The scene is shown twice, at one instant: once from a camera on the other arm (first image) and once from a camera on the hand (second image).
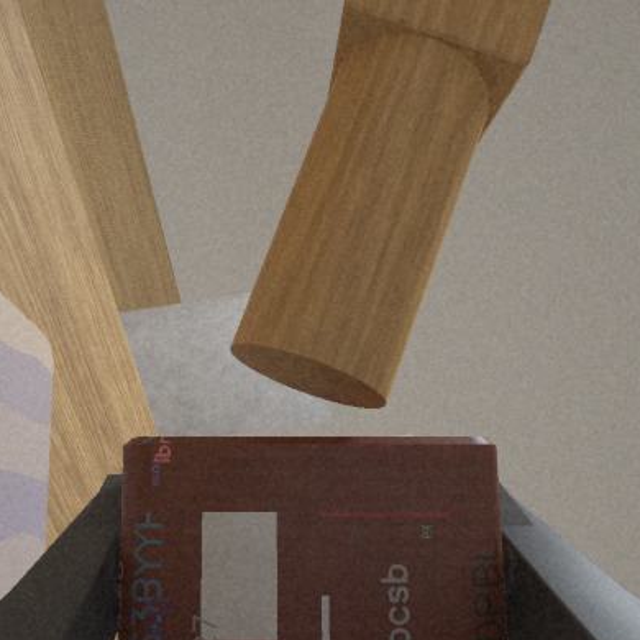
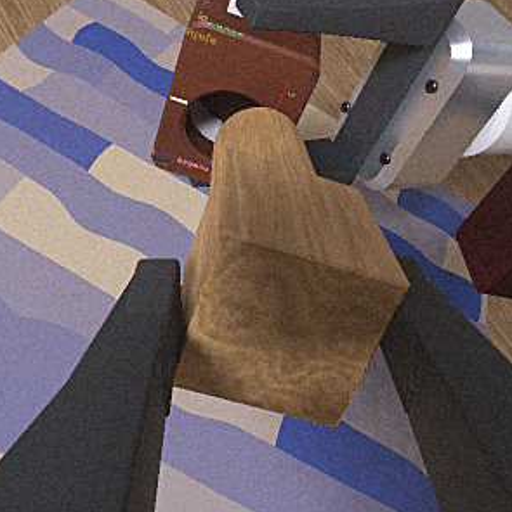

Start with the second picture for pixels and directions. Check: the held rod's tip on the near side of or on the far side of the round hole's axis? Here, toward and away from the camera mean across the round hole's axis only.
near side
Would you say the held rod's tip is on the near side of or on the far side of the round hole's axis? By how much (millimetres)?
near side, 2.7 mm
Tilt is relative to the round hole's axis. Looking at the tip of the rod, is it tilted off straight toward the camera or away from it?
Away
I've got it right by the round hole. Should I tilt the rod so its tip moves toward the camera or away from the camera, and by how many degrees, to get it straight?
Tip toward the camera, 20°
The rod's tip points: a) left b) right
a
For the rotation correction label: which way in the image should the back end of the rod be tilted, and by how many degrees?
Left, 4°
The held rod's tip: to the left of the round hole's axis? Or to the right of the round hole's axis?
right
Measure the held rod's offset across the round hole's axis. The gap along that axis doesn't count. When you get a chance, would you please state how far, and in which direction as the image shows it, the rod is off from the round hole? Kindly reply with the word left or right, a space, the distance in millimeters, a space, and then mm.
right 10.4 mm
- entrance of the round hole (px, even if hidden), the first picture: x=278, y=445
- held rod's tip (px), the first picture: x=306, y=378
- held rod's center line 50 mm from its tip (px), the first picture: x=404, y=113
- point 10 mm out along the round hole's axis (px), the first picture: x=277, y=390
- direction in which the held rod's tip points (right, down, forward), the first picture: [-0.35, 0.93, -0.12]
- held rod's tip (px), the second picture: x=258, y=151
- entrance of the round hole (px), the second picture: x=227, y=132
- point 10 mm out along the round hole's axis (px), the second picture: x=223, y=151
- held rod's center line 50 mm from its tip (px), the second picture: x=268, y=222
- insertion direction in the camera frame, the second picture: [0.11, -0.67, 0.73]
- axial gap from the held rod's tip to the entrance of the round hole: 10.3 mm
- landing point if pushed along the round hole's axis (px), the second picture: x=261, y=131
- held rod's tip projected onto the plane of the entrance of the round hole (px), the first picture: x=307, y=441
